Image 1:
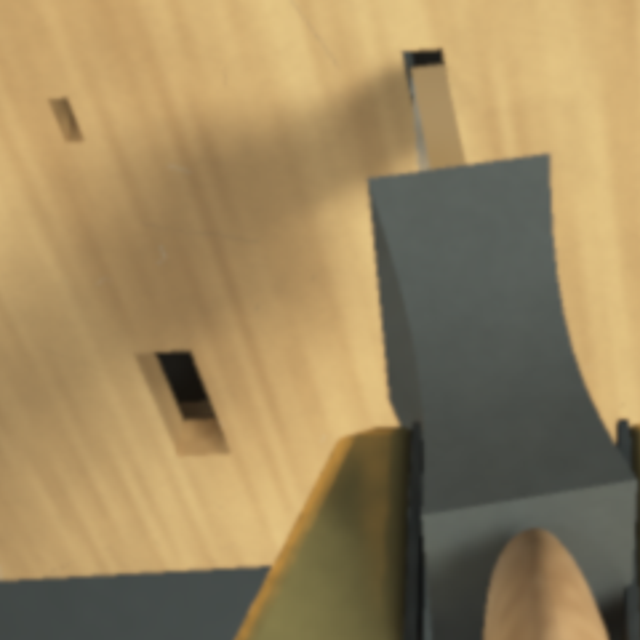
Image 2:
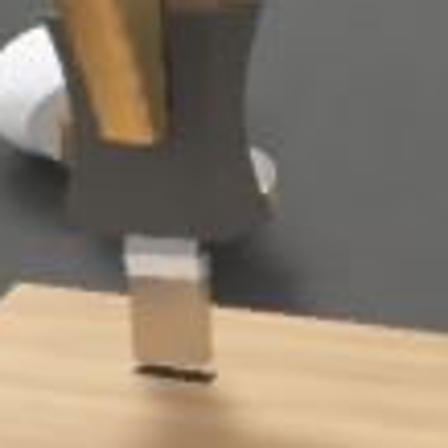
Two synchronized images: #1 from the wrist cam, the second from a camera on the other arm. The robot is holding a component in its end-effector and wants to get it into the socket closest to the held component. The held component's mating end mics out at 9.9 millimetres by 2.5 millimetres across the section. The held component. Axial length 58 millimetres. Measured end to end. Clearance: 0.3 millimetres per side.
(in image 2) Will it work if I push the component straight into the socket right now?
No. Tilt the component's tail end 11° closer to the camera, pivoting on its tip. Twist it 5° counterclockwise, as seen from its tail end. Then slide it straight in.
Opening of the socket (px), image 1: (430, 96)
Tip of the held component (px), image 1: (430, 111)
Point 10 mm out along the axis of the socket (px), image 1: (427, 201)
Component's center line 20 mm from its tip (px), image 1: (471, 317)
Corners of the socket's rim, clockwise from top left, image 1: (401, 51), (442, 48), (458, 138), (420, 141)
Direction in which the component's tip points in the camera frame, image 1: [-0.19, -0.65, 0.74]
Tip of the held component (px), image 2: (173, 361)
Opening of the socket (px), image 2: (175, 373)
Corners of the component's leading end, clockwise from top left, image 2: (135, 361), (144, 355), (211, 361), (202, 367)
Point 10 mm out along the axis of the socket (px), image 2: (169, 300)
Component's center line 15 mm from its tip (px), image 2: (165, 242)
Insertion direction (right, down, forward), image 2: [0.09, 0.83, 0.55]
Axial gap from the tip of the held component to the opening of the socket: 1.7 mm
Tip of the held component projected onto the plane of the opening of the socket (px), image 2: (174, 373)
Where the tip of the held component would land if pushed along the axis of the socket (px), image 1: (430, 95)
